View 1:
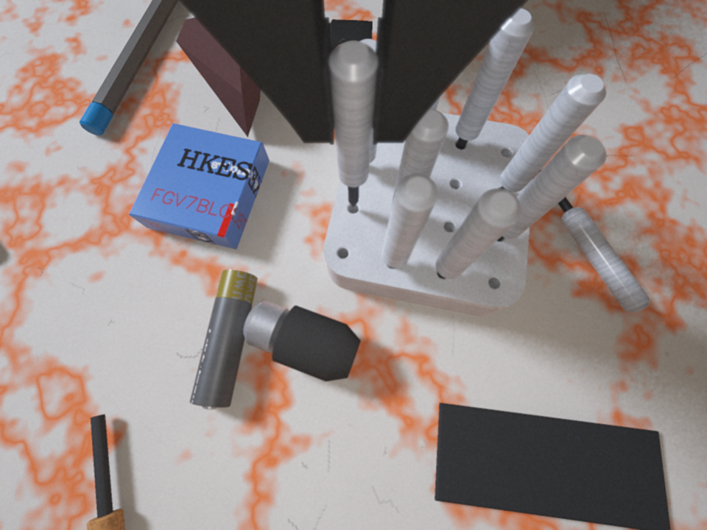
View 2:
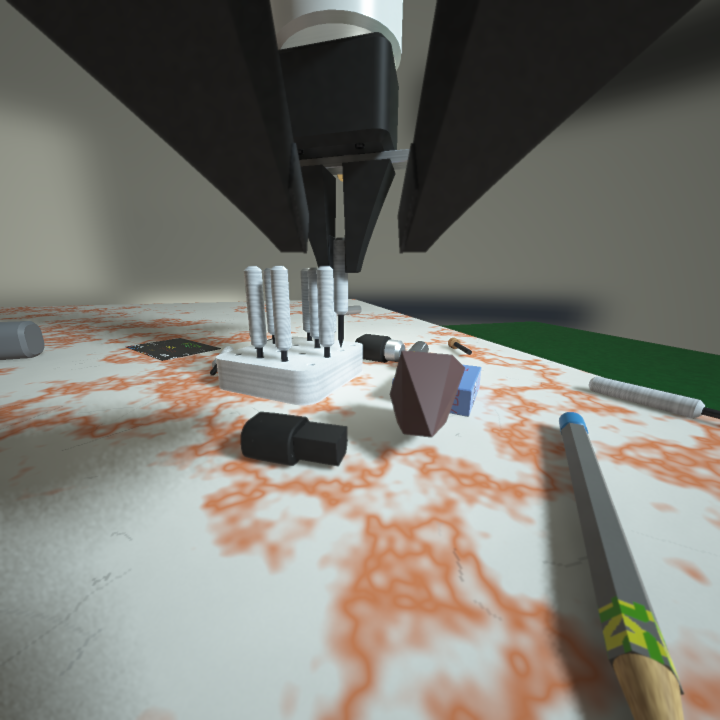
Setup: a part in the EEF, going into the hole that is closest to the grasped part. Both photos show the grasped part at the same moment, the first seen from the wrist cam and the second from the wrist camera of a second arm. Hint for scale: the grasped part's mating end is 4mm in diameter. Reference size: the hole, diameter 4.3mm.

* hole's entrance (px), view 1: x=353, y=208
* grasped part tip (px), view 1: x=353, y=206
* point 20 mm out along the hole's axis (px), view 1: x=353, y=181
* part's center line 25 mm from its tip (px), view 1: x=353, y=173
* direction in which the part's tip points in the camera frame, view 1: [0.00, 0.26, 0.97]
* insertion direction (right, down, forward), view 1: [0.00, 0.30, 0.95]
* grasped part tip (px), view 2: x=340, y=347
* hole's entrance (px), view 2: x=340, y=350
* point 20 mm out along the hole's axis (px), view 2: x=340, y=321
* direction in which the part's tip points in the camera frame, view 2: [-0.01, 0.98, 0.22]
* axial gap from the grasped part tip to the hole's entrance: 2 mm
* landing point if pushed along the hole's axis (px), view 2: x=341, y=350
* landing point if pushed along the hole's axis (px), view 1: x=353, y=208
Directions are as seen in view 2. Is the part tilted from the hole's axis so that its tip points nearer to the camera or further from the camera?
nearer
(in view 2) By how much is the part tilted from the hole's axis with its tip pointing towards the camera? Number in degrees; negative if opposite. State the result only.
2
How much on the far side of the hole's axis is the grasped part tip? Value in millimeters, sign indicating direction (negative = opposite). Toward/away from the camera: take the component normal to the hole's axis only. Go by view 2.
0
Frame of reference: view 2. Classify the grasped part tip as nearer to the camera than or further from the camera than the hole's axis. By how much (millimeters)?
0 mm
